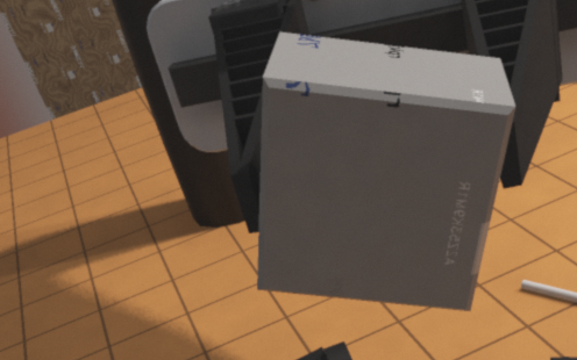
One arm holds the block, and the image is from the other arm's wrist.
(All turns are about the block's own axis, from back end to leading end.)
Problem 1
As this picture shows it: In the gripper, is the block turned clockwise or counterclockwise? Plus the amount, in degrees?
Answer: 18 deg clockwise
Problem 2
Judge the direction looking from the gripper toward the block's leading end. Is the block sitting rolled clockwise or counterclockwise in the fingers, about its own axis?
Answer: Counterclockwise
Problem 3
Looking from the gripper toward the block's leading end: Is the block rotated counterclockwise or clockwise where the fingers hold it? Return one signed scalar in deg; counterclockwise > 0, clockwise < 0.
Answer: 18
